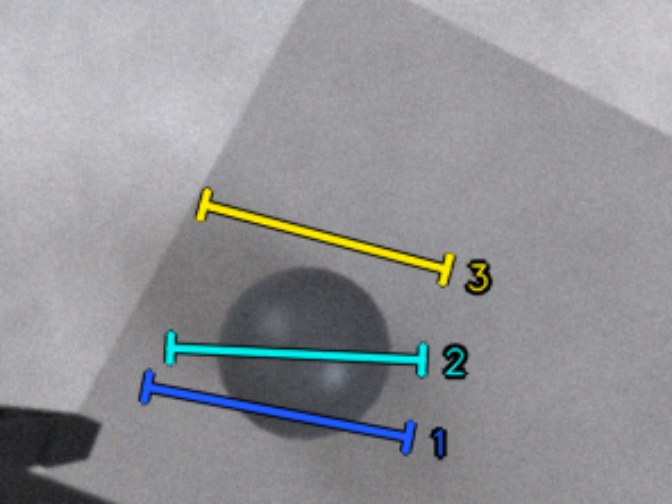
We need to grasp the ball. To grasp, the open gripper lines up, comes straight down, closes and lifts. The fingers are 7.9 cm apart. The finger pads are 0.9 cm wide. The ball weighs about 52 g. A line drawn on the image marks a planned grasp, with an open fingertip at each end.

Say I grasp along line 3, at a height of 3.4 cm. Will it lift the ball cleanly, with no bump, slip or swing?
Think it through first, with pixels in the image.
Open fingertips: (204, 204) and (446, 269)
Way in: clear.
Between the pads: nothing. They close 0.6 cm to the side of it.
Answer: No
